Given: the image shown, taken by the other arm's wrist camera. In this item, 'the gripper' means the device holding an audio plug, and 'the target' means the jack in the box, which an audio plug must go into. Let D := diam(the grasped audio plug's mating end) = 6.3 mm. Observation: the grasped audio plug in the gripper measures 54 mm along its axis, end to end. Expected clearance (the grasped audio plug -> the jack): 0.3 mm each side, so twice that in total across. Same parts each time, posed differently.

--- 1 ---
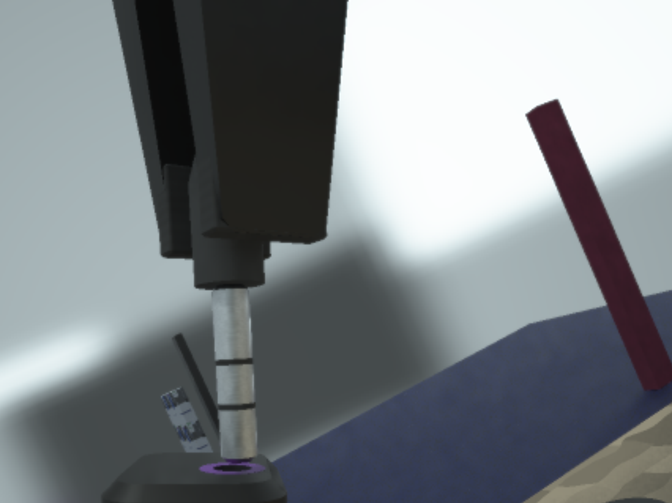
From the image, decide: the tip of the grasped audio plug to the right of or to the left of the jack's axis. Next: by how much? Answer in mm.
1 mm right
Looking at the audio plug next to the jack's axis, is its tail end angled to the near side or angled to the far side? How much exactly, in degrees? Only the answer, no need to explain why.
1.6° to the near side
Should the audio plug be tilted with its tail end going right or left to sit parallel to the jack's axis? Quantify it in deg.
3.1° right
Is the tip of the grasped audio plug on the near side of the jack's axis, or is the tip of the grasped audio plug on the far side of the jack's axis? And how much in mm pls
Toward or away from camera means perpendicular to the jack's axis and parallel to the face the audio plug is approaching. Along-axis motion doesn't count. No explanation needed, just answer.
4 mm to the near side

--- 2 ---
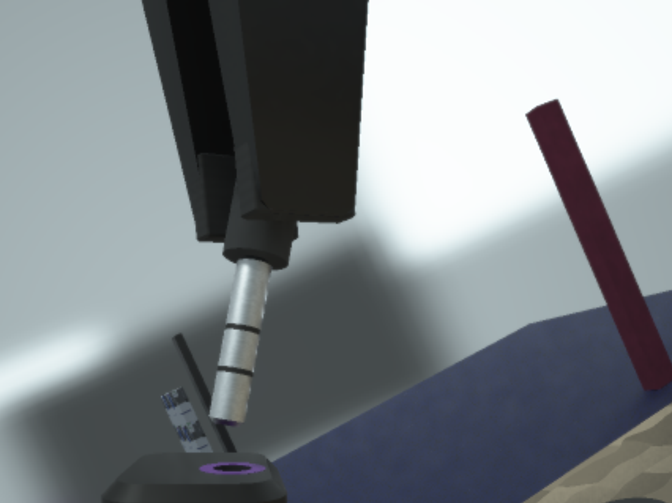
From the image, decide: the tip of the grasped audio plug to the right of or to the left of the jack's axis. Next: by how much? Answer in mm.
1 mm left
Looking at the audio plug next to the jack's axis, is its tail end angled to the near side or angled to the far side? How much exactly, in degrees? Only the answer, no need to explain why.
4.5° to the far side
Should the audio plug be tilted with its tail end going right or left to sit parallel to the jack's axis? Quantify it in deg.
10.3° left
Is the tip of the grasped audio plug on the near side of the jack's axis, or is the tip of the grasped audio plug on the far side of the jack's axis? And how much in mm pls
2 mm to the near side

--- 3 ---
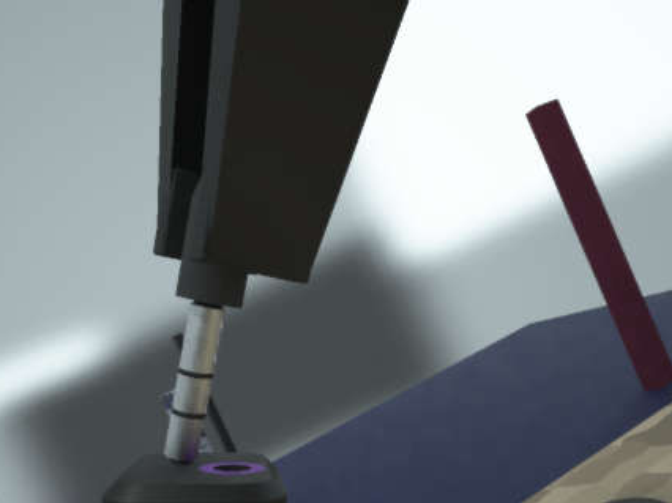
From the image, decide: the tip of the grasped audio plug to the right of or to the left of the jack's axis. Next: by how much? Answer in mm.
10 mm left
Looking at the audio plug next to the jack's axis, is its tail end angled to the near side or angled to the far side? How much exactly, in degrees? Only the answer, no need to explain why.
10.4° to the near side
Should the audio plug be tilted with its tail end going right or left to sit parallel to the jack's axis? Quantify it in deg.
10.4° left
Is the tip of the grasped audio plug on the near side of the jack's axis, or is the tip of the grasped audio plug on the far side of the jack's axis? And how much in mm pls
6 mm to the far side

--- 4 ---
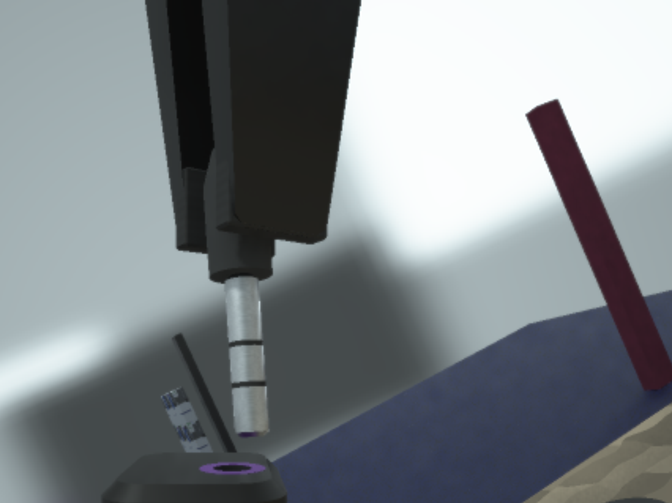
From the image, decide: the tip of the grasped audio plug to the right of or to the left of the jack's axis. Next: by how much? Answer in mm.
4 mm right
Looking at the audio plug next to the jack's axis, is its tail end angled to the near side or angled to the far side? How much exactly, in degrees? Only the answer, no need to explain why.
4.6° to the far side
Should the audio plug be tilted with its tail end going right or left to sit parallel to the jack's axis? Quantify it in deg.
3.9° right
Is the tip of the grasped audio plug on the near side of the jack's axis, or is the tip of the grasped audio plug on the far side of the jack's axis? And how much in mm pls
3 mm to the far side

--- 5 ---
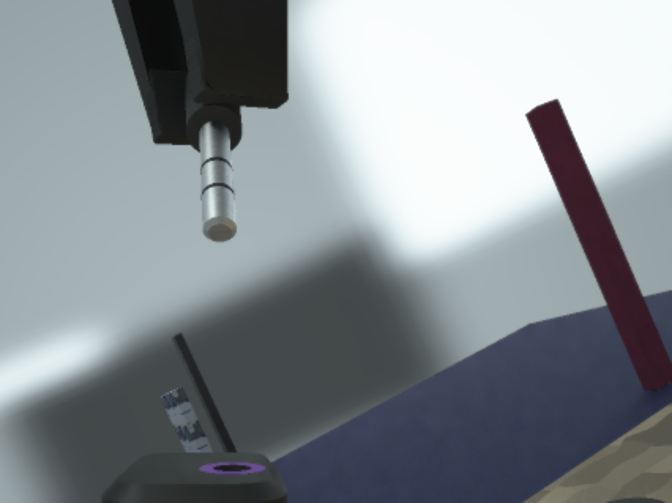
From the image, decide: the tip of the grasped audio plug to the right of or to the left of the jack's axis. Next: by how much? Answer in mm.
2 mm left
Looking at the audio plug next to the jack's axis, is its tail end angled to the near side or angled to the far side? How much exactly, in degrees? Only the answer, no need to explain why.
31.7° to the far side
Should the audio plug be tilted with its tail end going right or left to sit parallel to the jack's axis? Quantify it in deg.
2.5° right
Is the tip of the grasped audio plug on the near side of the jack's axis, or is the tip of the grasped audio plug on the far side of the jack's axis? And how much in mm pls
4 mm to the far side

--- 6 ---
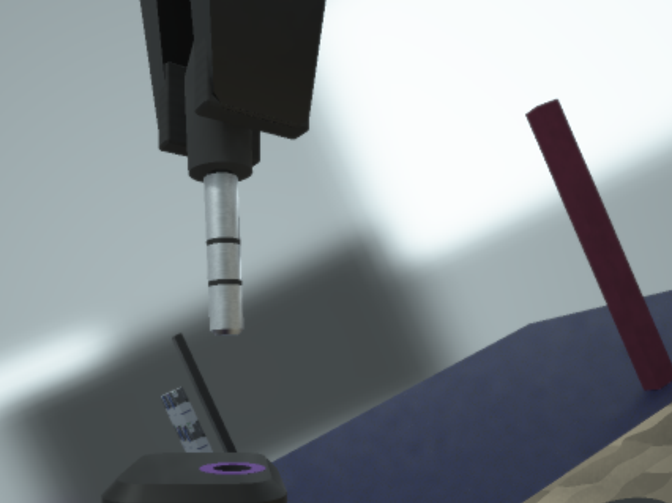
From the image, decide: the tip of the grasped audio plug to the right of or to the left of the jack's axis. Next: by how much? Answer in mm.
1 mm left
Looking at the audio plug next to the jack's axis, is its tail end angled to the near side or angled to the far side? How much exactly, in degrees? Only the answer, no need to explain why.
1.2° to the near side
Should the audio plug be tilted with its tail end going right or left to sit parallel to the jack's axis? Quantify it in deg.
2.1° right
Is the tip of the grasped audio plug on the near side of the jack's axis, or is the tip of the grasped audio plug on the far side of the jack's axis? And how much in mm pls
5 mm to the far side

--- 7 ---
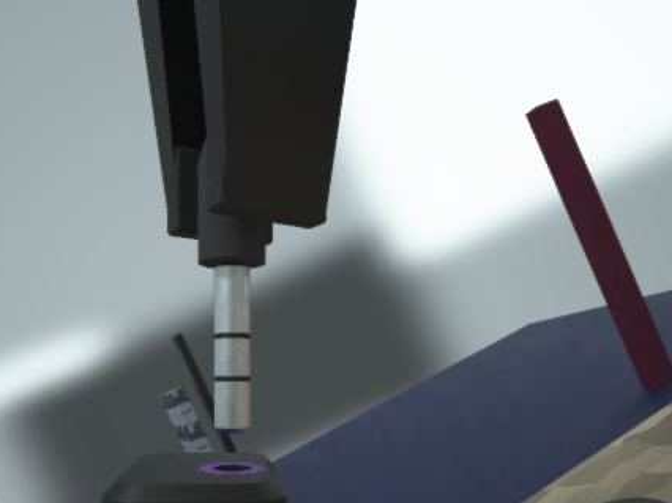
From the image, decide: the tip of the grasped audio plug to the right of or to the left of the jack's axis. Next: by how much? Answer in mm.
0 mm
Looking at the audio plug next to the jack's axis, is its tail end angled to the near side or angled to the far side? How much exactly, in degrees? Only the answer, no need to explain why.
0.0°
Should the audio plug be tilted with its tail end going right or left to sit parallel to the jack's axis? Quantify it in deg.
0.0°
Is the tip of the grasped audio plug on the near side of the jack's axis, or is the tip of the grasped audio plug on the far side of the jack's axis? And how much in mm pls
0 mm
